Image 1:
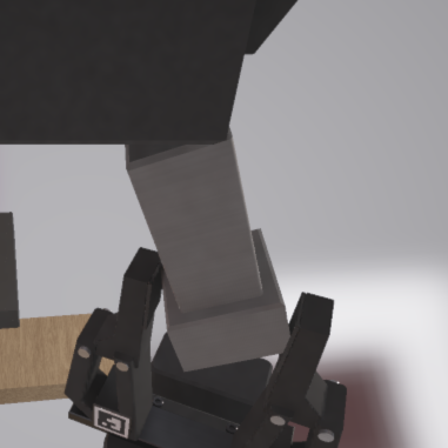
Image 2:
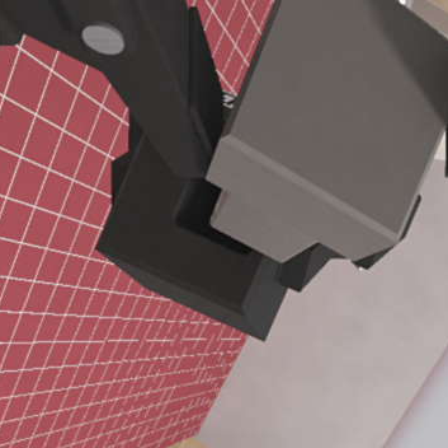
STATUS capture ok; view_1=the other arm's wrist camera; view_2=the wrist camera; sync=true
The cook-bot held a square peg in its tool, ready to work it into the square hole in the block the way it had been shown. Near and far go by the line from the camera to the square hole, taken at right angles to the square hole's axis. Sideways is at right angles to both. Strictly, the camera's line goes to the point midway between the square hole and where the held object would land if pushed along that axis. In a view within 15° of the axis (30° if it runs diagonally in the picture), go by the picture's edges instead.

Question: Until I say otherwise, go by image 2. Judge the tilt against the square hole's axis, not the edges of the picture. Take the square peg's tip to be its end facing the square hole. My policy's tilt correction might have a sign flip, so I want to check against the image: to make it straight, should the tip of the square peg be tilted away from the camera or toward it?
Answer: The tip should be tilted toward the camera.

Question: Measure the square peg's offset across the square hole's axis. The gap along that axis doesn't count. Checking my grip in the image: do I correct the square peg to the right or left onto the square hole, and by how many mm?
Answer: Left, 9 mm

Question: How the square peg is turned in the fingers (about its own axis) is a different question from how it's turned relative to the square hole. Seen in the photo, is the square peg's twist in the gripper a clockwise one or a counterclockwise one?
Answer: It's a clockwise twist.

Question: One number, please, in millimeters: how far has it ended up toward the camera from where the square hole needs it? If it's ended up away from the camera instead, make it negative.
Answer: +8 mm

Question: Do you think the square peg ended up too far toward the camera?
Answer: Yes

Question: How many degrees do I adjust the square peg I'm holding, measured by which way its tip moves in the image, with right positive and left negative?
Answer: 14°
